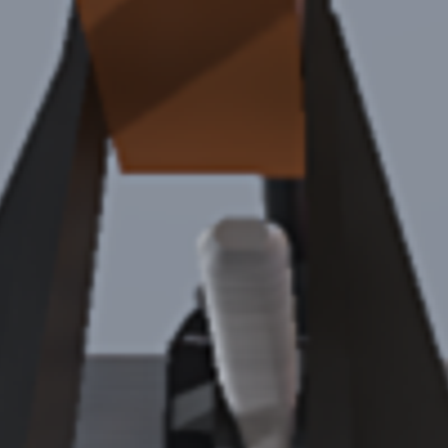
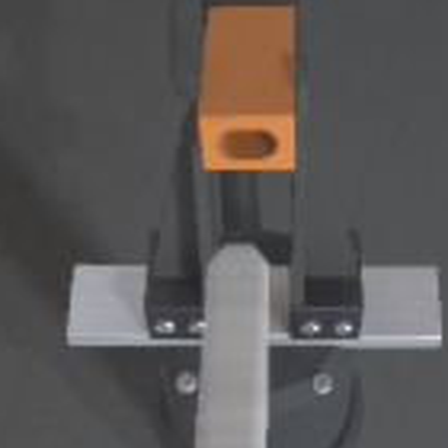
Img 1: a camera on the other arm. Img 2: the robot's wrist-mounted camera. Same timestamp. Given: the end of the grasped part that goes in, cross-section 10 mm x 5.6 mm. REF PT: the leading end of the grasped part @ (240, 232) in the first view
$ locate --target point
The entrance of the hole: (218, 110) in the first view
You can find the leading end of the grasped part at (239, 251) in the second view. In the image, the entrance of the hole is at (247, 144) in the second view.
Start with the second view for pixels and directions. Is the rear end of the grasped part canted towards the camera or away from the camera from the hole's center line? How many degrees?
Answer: 0°
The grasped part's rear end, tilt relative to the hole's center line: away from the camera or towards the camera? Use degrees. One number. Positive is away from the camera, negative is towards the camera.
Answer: 0
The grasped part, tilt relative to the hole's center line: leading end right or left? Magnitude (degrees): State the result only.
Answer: 0°
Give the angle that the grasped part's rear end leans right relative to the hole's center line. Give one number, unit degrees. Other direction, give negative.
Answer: 0
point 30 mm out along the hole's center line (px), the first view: (237, 244)
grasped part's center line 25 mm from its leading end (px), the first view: (252, 322)
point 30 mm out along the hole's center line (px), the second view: (241, 261)
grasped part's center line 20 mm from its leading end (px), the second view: (235, 344)
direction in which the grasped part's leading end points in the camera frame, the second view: [0.00, -0.69, 0.72]
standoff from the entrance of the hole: 28.1 mm
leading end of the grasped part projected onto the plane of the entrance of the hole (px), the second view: (244, 142)
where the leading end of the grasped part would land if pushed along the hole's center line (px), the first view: (222, 105)
